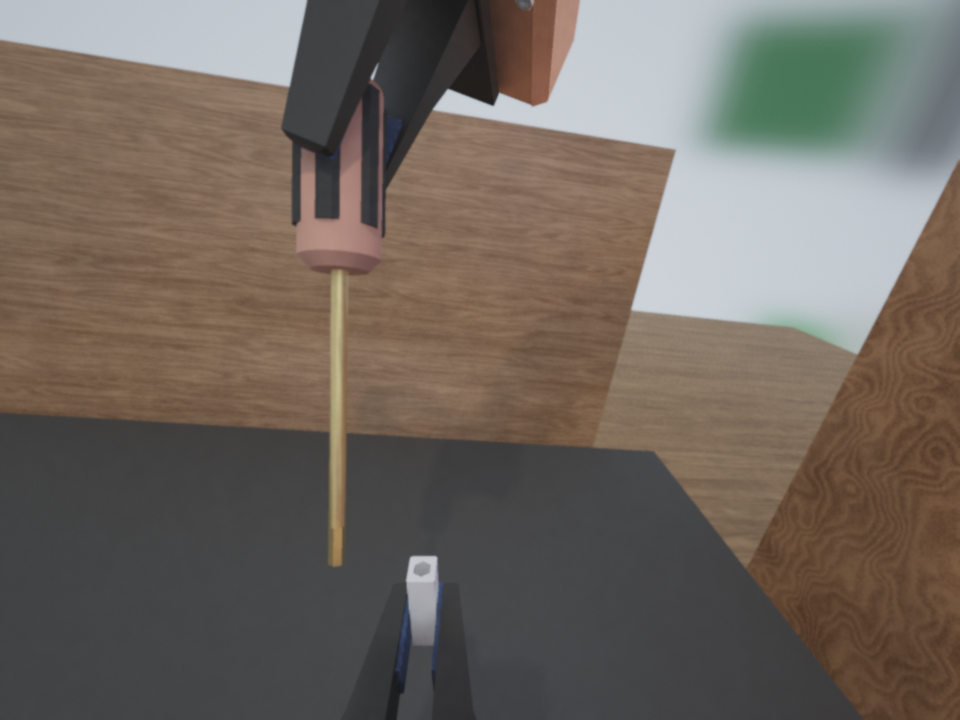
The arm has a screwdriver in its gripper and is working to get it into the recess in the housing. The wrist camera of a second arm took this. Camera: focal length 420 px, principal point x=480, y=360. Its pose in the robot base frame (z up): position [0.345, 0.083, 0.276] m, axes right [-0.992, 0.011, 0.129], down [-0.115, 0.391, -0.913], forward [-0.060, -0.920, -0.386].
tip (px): x=336, y=563
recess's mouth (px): x=422, y=568
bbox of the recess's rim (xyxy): [413, 561, 430, 576]
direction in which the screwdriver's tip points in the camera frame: [-0.02, 1.00, 0.03]

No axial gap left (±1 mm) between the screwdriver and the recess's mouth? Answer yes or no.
yes
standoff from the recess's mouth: 1 mm
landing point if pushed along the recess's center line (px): x=337, y=565

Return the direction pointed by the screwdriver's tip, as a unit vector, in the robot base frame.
[-0.10, 0.36, -0.93]

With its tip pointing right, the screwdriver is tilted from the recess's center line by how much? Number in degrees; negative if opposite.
-8

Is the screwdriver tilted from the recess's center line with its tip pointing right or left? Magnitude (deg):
left, 8 degrees

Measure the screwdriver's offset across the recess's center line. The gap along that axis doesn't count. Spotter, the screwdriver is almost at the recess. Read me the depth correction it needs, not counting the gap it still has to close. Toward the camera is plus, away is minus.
+8 mm

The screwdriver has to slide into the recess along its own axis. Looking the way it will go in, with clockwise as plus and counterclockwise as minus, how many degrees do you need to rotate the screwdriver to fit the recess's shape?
-7°

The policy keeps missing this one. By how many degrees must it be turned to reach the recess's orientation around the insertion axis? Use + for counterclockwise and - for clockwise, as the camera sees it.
7°

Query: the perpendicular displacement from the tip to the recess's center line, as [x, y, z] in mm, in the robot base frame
[-21.9, 1.2, 2.9]

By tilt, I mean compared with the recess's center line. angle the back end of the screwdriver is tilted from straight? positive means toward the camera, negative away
-20°

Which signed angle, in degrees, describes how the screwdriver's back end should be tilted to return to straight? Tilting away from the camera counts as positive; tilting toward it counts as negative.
-20°

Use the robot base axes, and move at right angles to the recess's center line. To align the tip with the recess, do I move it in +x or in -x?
-x

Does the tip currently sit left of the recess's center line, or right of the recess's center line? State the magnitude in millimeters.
left, 21 mm

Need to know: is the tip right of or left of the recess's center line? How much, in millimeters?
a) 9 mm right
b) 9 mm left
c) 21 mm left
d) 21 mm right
c

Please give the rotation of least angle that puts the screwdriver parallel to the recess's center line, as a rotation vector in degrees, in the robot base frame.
[-21, 2, 3]
